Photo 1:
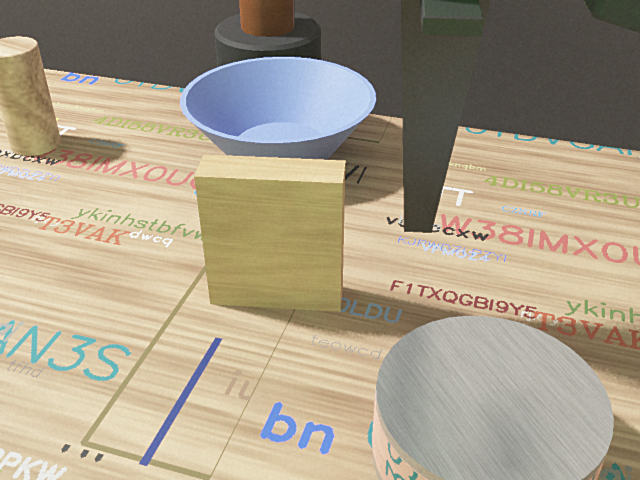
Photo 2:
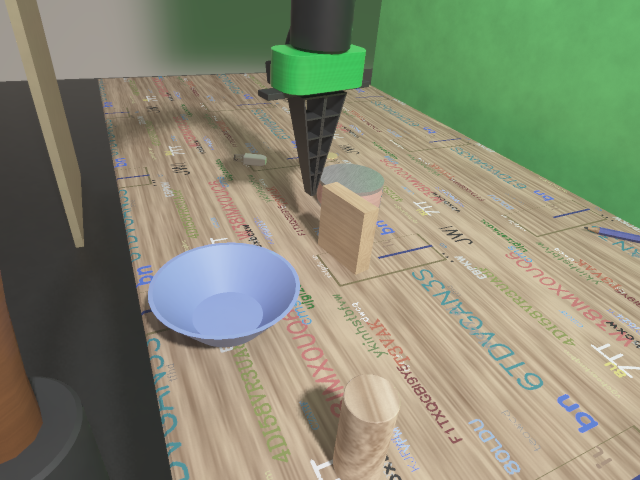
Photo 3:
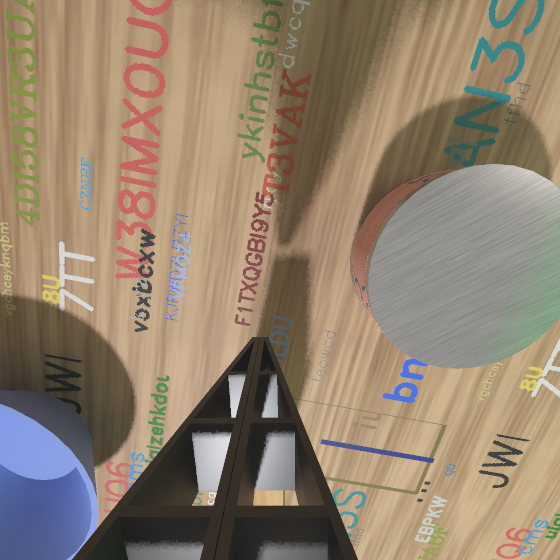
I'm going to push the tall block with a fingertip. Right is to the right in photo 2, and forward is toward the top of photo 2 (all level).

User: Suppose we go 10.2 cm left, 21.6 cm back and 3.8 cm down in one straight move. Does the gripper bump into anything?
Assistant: Yes
